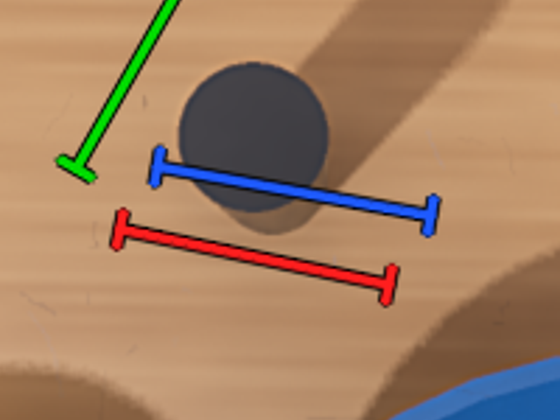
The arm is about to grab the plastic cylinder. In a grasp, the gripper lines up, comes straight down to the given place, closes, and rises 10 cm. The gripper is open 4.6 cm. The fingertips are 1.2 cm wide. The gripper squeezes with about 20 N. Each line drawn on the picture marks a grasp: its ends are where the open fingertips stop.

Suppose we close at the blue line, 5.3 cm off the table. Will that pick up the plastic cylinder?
Yes
